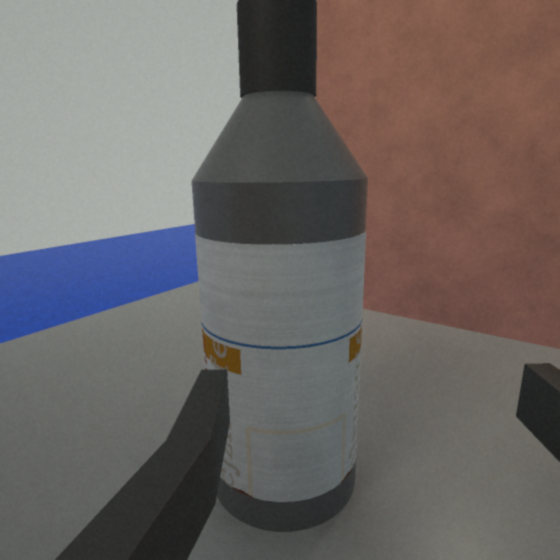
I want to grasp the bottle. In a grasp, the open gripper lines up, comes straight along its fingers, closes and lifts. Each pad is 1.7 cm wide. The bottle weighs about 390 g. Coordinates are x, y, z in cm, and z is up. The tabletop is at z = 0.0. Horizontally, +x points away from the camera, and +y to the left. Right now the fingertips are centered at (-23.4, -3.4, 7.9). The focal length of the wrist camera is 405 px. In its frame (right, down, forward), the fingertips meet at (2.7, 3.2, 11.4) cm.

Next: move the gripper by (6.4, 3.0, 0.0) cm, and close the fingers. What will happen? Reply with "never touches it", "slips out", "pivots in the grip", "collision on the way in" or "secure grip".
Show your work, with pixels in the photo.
Open fingertips: (176, 314) and (365, 311)
Their height above the table: 8.0 cm
Way in: clear.
The fingers overlap it by 3.7 cm from their tips.
Width at the pads: 6.6 cm
Once gripped, the pads press on it head-on.
Weight: about 390 g
Center of mass: (281, 316)
The pads can hold that.
Answer: secure grip

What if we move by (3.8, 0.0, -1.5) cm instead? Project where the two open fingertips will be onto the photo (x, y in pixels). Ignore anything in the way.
(242, 374) and (457, 370)

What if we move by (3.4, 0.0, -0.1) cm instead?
(240, 345) and (466, 341)

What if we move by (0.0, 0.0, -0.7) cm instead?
(229, 416) and (516, 410)
